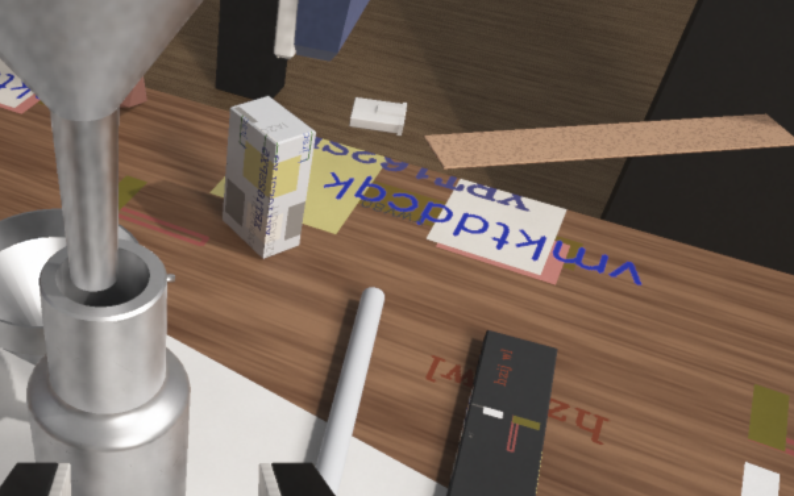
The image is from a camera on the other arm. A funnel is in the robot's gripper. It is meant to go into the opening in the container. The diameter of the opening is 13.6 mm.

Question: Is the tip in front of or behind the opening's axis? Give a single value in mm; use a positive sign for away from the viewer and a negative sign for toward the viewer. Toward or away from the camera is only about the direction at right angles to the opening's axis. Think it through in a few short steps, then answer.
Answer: Tip at [94, 275], opening at [102, 275]
Gap along the axis ≈ 1.8 mm
Pushed straight in, it lands at [94, 285]
Its miss has a component of 9.5 px toward the viewer
Scale that way ≈ 4.53 px/mm
Offset = 9.5 / 4.53 = 2.1 mm
Answer: -2.1

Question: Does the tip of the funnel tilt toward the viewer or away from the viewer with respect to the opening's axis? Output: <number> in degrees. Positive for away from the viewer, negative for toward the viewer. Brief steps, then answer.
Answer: Tip at [94, 275]
30 mm back along its center line: [82, 78]
If it were straight, that would be at [82, 78]
The difference has a component of 0.4 px away from the viewer
At about 4.17 px/mm, that's 0.4 / 4.17 = 0.1 mm
Its back end leans asin(0.1 / 30) = 0° that way
Answer: 0
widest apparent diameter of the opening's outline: 94 px
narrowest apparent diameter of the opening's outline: 61 px
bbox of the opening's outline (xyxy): [55, 246, 149, 307]
